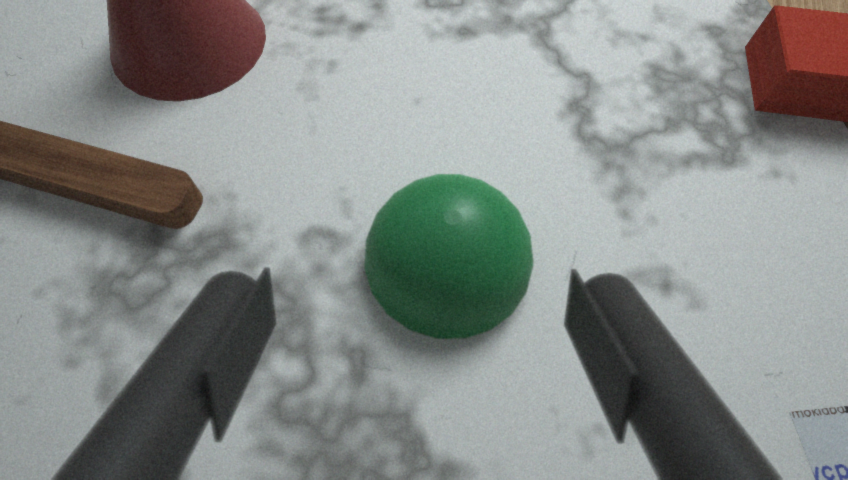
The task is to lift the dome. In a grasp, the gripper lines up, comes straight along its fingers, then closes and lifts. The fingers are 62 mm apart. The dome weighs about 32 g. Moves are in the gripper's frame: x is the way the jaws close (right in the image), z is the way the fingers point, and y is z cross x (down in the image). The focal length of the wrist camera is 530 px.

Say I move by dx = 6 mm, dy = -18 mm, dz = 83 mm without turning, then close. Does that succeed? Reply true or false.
false
